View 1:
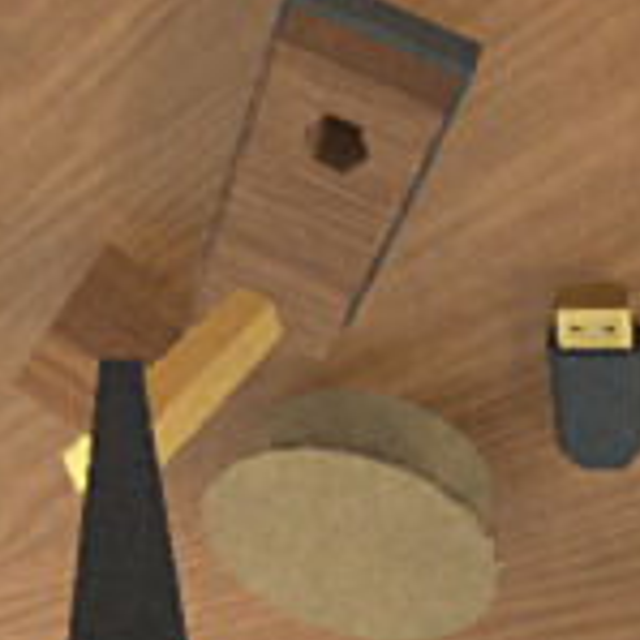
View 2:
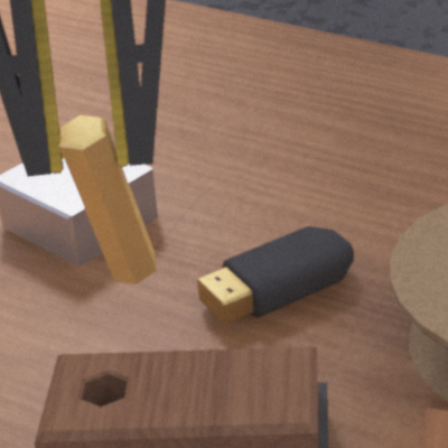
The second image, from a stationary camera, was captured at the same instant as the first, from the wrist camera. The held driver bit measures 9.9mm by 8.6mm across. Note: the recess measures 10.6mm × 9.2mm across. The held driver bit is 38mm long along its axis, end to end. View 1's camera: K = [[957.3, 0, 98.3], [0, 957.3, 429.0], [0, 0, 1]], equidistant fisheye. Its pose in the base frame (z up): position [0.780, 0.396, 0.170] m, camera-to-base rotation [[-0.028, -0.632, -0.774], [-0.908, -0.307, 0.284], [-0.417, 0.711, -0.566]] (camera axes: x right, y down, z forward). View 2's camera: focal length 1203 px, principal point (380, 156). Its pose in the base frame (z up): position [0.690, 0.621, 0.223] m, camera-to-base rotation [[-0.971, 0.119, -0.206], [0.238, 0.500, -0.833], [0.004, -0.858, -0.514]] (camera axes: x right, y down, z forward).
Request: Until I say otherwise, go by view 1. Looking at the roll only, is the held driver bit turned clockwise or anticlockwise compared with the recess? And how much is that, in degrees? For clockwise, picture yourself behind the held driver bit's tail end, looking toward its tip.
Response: anticlockwise, 9°
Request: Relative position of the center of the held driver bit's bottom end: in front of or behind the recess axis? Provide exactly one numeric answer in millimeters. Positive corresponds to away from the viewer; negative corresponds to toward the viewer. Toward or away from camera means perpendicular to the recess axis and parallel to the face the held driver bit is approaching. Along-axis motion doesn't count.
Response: +10
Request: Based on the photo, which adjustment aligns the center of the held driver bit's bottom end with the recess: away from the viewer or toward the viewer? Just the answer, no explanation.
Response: toward
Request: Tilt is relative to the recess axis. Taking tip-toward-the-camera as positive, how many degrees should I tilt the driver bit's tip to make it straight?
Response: 8 degrees
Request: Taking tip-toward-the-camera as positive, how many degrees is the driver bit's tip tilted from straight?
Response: -8 degrees
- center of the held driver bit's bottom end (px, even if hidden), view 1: (251, 318)
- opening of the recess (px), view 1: (334, 145)
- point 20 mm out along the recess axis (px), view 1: (299, 218)
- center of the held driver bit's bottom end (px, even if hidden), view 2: (135, 269)
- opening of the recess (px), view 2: (104, 388)
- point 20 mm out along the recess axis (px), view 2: (93, 314)
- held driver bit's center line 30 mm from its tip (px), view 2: (92, 160)
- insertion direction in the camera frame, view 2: [0.00, 0.86, 0.51]
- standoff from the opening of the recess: 32 mm
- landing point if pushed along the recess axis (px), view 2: (150, 388)
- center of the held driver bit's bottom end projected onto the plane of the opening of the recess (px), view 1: (312, 191)
